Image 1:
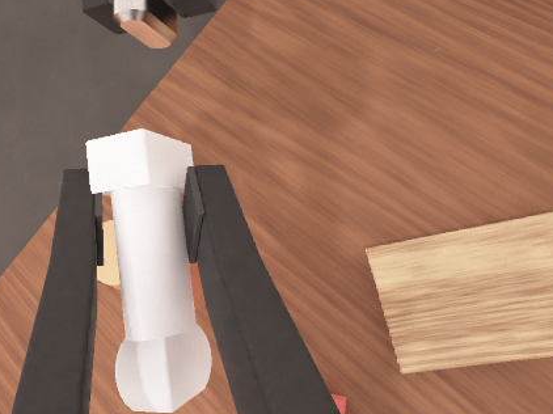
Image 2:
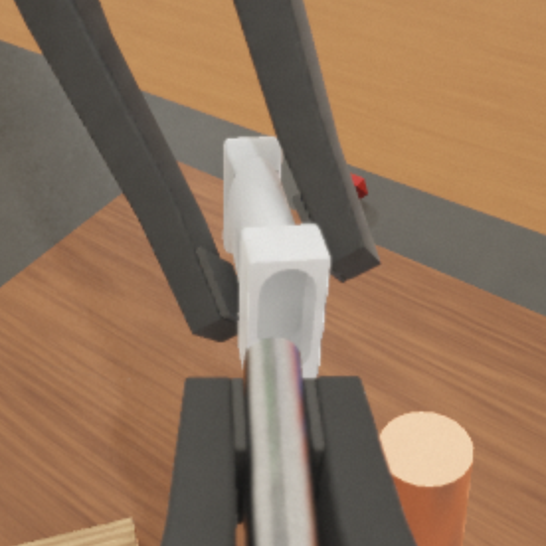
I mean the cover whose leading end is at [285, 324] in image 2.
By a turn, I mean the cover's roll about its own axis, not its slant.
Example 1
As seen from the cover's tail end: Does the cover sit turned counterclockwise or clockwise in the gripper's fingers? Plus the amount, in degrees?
Counterclockwise, 31°
